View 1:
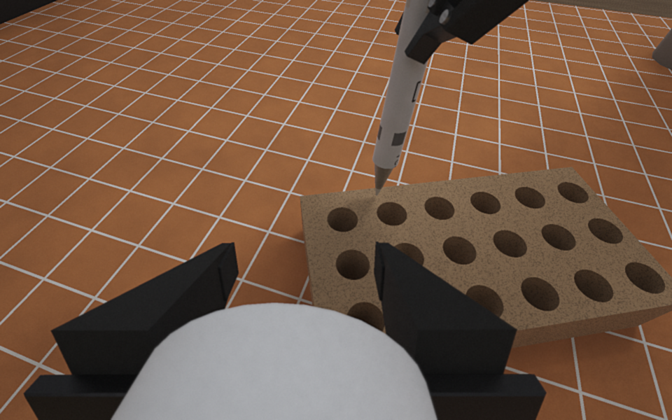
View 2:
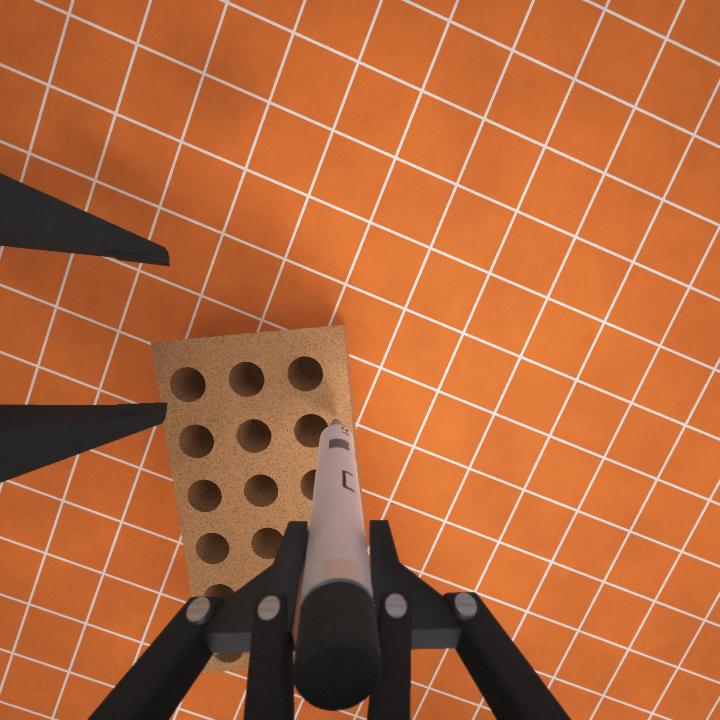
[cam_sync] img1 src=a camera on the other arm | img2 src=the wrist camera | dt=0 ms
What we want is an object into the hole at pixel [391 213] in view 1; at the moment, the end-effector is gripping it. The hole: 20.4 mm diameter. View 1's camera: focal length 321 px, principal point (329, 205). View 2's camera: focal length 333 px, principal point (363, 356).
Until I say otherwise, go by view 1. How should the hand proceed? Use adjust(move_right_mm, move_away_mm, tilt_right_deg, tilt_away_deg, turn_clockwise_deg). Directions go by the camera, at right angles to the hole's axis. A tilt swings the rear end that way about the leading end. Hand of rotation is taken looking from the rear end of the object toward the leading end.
adjust(12.8, -11.0, -2, -5, 0)
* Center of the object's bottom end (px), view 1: (376, 194)
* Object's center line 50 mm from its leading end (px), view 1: (392, 134)
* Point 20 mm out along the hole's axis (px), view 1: (397, 194)
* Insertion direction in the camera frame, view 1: [-0.02, 0.63, 0.78]
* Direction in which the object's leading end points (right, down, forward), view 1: [-0.07, 0.69, 0.72]
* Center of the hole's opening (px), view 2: (311, 430)
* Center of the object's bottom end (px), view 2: (336, 418)
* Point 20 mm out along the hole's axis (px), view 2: (306, 443)
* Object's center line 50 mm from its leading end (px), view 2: (336, 459)
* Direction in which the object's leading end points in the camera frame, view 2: [-0.08, -0.17, 0.98]
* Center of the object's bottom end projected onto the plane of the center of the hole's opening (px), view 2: (336, 416)
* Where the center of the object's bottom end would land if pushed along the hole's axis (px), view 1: (376, 197)
